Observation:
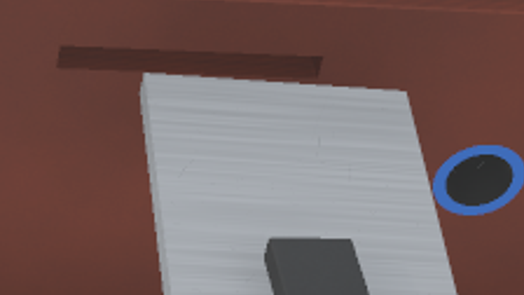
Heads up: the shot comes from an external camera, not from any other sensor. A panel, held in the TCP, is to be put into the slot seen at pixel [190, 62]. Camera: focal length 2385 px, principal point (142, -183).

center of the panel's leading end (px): (273, 91)
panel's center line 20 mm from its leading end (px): (285, 157)
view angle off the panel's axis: 43°
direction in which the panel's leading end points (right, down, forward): [-0.08, -0.59, 0.80]
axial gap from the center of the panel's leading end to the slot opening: 6.8 mm
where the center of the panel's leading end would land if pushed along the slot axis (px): (267, 70)
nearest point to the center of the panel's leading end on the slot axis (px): (195, 83)
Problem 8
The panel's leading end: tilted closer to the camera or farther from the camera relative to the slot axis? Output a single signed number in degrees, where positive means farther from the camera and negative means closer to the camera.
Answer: -1
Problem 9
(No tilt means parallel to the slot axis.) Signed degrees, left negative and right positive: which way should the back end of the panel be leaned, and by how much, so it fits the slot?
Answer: +3°
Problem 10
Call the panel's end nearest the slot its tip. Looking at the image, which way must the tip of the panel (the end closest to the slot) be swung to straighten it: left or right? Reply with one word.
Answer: left
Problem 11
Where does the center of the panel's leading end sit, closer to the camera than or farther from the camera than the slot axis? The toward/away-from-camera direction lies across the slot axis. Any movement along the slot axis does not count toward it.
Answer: farther
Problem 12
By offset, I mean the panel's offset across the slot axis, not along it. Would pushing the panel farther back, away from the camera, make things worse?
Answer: Yes
